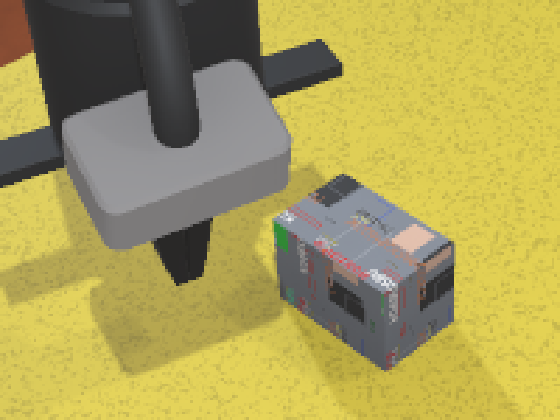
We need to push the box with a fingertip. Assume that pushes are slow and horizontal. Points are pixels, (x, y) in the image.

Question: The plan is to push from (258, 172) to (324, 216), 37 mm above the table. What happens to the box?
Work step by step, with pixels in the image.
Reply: In the image, it goes mostly right.
The center of mass is at (364, 270). Projected to the push's height, it's at (362, 241).
The push's line passes through the center of mass.
Pushing right, through the center of mass, slides it with almost no turn.
Answer: It slides along with almost no turn.
